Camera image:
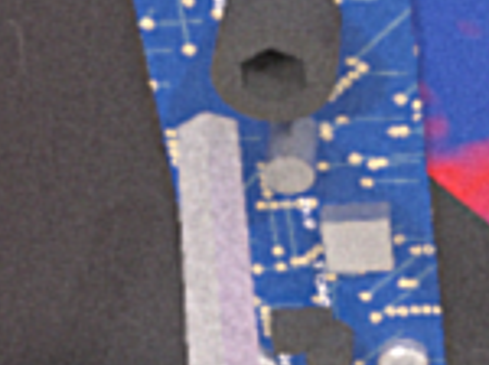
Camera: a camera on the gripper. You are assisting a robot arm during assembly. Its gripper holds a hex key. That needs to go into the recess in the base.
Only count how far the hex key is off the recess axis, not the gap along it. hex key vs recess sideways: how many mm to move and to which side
6.0 mm, right
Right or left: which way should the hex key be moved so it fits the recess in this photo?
right
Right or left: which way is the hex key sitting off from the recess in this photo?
left
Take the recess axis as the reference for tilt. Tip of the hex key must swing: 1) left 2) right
2
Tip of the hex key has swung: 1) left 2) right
1
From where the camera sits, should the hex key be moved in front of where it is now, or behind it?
in front
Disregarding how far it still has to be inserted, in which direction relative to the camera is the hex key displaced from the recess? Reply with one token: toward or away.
away
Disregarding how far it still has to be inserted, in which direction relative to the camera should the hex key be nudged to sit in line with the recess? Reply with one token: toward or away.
toward
